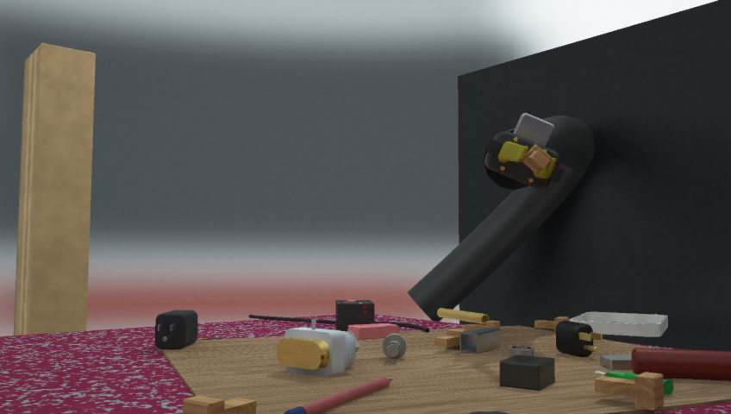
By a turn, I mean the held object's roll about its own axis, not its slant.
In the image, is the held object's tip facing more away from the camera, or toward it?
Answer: toward
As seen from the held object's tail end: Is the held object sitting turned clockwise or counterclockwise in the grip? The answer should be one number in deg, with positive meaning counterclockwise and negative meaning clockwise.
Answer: 18
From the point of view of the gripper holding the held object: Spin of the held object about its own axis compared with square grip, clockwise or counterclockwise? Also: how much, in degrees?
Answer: counterclockwise, 18°
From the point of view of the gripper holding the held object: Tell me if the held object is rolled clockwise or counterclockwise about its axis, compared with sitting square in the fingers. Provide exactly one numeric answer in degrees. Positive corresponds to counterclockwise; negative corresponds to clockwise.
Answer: 18
